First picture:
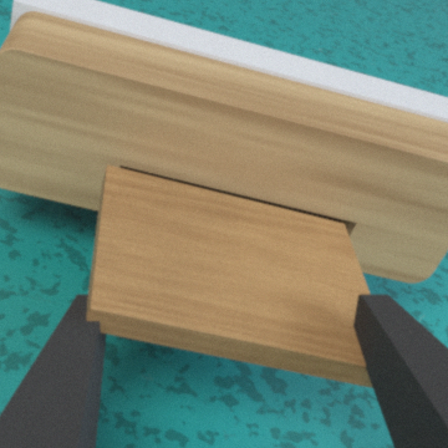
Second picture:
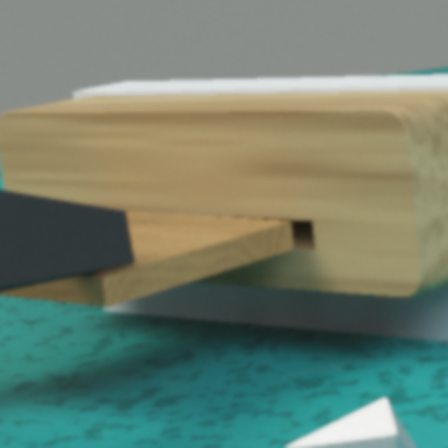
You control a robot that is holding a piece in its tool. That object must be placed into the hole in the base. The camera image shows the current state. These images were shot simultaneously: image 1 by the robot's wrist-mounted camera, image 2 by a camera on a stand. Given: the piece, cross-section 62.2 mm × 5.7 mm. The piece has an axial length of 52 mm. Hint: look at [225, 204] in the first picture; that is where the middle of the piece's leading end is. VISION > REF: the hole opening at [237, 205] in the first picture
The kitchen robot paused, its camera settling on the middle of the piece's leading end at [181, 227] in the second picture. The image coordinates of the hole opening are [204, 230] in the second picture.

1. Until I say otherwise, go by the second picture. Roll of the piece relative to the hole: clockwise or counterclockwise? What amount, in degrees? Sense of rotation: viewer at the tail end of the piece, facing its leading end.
1.3° clockwise
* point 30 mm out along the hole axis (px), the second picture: [97, 259]
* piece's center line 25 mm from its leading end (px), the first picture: [234, 265]
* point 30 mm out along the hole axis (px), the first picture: [245, 277]
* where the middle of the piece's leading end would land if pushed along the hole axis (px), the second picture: [191, 224]
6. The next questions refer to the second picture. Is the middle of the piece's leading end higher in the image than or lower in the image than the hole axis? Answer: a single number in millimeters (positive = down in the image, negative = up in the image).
-2
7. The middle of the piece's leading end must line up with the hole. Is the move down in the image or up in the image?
down
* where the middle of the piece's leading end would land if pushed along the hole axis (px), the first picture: [225, 198]
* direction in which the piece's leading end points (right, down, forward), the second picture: [0.59, -0.24, 0.77]
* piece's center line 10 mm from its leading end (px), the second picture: [147, 236]
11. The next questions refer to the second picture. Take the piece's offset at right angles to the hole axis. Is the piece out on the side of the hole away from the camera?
Yes
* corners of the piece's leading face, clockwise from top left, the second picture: [78, 207], [291, 221], [294, 248], [81, 233]
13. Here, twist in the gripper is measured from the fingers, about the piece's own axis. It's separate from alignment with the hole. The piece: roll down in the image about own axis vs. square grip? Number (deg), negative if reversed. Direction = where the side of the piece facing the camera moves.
+15.9
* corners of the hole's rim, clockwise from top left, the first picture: [120, 165], [356, 222], [346, 241], [115, 186]
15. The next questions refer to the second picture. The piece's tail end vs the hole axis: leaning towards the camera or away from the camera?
towards
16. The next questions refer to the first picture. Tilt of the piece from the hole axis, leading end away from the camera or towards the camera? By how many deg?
0.7° towards
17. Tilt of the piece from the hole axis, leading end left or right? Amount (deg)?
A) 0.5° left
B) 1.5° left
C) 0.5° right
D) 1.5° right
B
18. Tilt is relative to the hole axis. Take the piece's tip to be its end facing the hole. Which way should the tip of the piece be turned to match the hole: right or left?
Right
